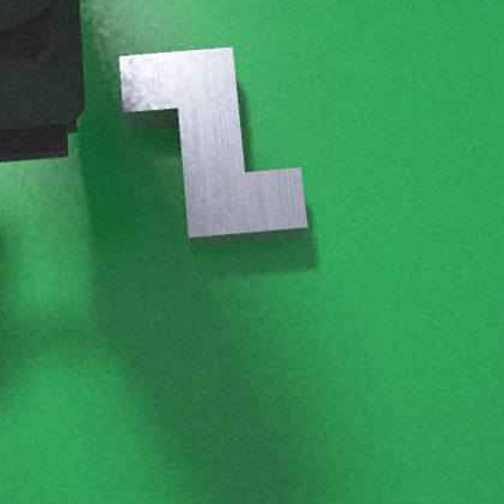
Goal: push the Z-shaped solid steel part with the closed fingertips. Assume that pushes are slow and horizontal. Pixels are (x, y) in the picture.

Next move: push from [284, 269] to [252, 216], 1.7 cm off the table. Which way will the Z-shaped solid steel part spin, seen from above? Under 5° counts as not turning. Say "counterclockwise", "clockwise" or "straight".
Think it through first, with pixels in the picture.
In the picture, it goes mostly up.
The center of mass is at [211, 149].
The push's line passes through the center of mass.
Pushing up, through the center of mass, slides it with almost no turn.
Answer: straight
